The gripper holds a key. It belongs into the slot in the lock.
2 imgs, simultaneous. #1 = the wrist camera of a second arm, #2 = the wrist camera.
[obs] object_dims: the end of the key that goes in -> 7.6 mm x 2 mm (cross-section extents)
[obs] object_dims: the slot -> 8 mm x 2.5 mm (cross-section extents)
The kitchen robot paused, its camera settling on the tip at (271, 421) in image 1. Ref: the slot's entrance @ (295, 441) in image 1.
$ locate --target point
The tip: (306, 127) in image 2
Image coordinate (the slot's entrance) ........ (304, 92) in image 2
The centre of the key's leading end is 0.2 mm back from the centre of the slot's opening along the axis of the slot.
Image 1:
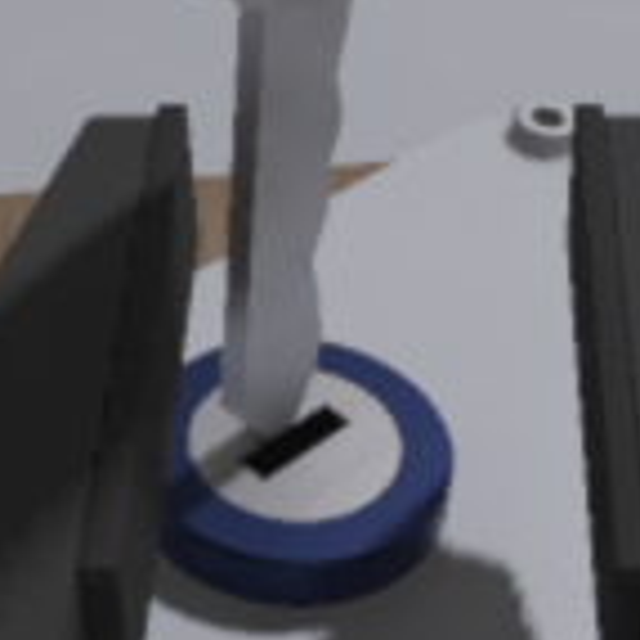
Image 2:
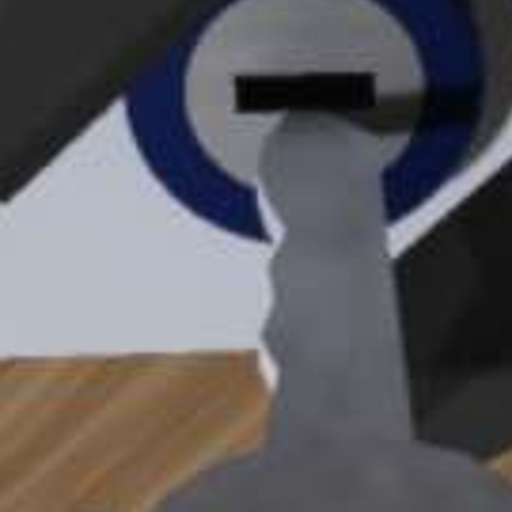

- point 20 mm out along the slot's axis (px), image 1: (325, 194)
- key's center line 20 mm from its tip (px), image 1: (288, 170)
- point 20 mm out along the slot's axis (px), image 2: (317, 269)
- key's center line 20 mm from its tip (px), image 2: (323, 319)
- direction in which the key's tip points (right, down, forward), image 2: [-0.07, -0.60, 0.79]
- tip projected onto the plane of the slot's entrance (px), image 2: (306, 126)
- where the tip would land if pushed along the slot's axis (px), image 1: (271, 423)
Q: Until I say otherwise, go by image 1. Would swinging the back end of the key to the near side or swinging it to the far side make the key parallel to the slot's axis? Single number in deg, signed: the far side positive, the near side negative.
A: -1
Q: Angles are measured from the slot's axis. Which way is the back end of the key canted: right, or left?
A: It's canted left.
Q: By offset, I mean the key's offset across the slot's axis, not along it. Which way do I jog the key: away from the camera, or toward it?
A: toward
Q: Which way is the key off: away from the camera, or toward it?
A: away
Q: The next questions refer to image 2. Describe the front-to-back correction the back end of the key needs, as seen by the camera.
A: Leaning toward the camera
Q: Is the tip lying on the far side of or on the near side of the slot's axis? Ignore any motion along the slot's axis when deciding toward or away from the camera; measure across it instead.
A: far side
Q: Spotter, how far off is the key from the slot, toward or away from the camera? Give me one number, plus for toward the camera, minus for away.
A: -2.2 mm
